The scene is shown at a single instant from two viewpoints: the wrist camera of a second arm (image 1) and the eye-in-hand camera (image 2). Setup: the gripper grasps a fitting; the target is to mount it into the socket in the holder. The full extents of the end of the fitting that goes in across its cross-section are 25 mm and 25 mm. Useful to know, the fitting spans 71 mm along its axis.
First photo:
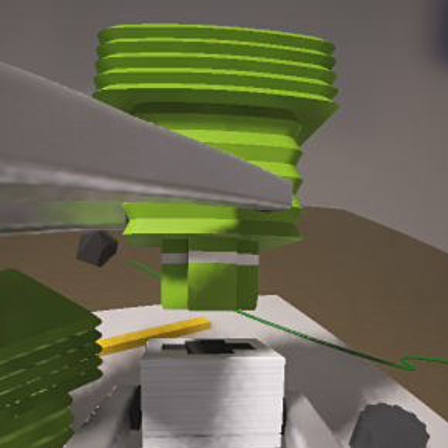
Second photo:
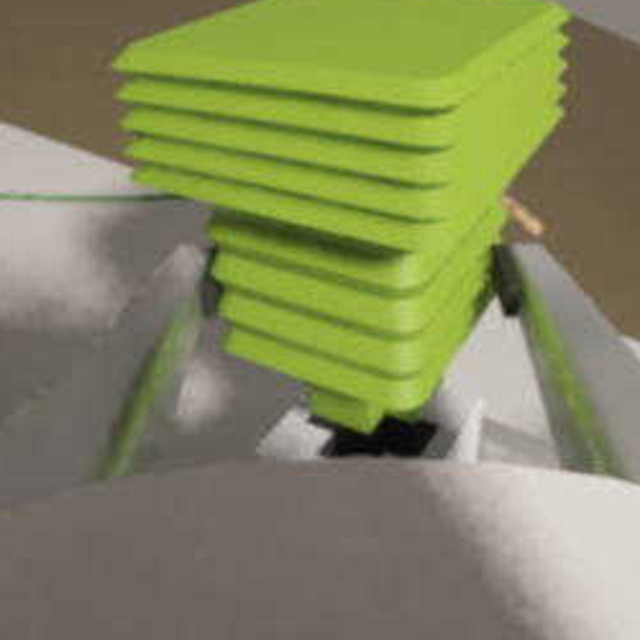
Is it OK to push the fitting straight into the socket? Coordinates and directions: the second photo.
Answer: Yes. It's lined up and straight, so guide it straight in.

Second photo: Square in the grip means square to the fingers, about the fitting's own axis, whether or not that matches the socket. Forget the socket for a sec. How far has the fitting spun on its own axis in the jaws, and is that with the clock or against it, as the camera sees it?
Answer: 29 degrees with the clock
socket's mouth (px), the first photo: (207, 346)
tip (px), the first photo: (207, 308)
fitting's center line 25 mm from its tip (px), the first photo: (208, 217)
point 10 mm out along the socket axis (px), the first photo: (207, 310)
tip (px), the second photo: (371, 386)
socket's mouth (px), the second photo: (372, 424)
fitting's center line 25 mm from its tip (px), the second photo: (369, 277)
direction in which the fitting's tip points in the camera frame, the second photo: [0.03, 0.88, 0.48]
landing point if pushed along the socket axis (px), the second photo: (372, 424)
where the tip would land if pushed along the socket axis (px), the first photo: (207, 346)
